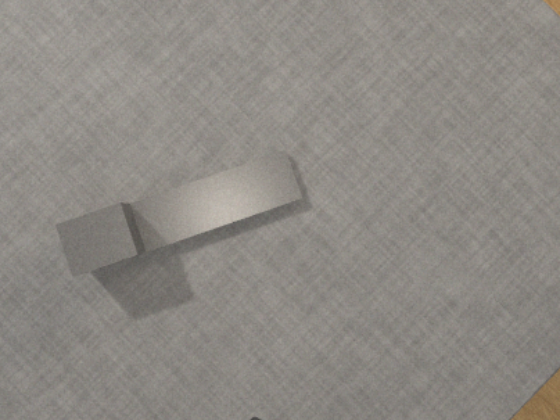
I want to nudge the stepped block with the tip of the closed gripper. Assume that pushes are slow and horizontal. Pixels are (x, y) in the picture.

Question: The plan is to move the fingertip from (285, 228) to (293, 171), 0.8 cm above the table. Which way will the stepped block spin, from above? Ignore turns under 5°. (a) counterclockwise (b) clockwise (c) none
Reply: a
